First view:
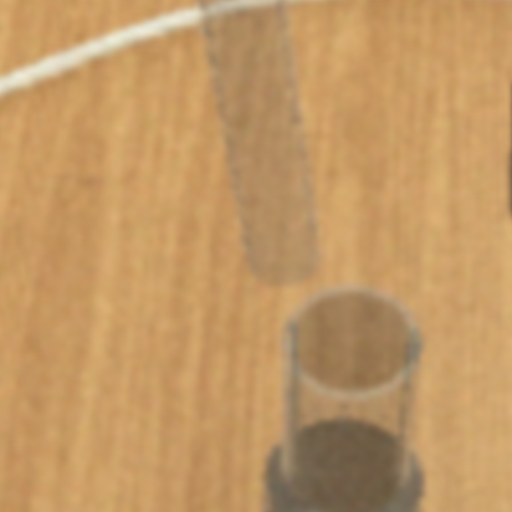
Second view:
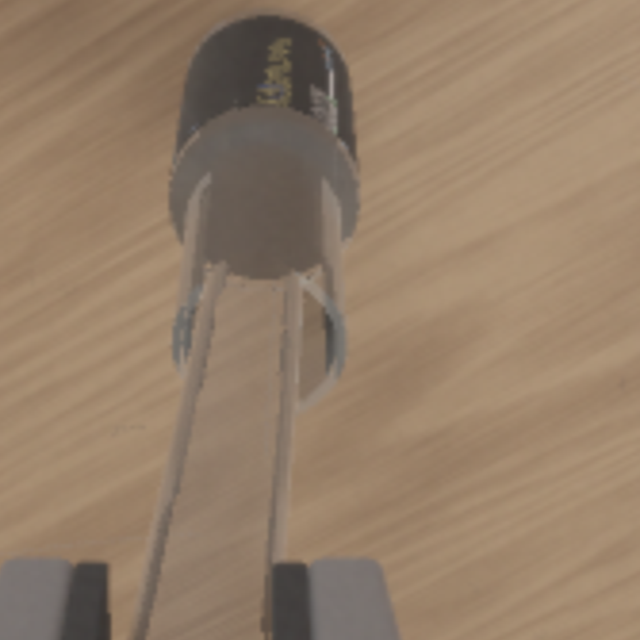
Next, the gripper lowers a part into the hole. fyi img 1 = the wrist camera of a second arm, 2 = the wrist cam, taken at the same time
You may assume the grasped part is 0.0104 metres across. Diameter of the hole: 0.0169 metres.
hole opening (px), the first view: (352, 340)
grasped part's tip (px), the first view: (284, 257)
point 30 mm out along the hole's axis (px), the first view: (360, 205)
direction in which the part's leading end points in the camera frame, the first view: [0.10, 0.67, 0.74]
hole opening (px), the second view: (259, 344)
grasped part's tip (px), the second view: (253, 299)
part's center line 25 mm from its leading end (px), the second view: (238, 403)
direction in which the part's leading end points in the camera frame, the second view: [0.05, -0.19, 0.98]
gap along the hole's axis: 11.0 mm
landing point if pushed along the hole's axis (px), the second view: (255, 251)
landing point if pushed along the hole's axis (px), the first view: (283, 305)
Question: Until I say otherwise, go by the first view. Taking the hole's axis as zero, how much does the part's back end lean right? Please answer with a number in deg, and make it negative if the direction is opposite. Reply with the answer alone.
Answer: -6.5
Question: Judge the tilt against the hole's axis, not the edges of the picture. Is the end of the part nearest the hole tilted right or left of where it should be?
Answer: right
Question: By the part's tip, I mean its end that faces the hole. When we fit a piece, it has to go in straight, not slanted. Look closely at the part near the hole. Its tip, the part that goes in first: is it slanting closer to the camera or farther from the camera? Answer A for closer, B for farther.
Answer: A
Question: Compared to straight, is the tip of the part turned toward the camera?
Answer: Yes
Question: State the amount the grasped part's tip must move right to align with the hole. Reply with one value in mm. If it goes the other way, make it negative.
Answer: 9.7
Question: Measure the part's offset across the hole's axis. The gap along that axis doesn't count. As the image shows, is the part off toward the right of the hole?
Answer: No
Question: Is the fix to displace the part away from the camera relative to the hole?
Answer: No
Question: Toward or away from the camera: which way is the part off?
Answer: Away from the camera
